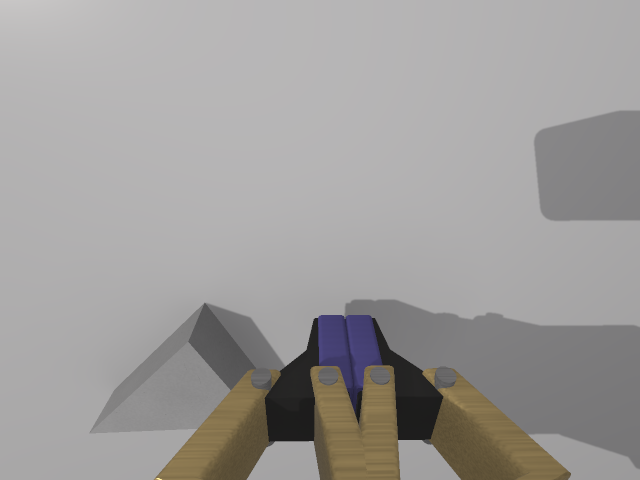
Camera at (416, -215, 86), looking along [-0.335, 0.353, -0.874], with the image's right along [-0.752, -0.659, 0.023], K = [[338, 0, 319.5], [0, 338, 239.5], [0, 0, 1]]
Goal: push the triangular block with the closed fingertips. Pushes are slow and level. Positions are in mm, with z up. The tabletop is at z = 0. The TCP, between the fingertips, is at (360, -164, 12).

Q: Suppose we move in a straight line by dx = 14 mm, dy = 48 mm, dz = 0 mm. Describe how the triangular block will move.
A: It slides, and turns clockwise by about 25° (seen from above).

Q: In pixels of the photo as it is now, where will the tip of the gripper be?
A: (215, 399)

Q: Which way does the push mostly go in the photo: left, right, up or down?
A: left

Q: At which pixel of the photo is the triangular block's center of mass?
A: (187, 381)
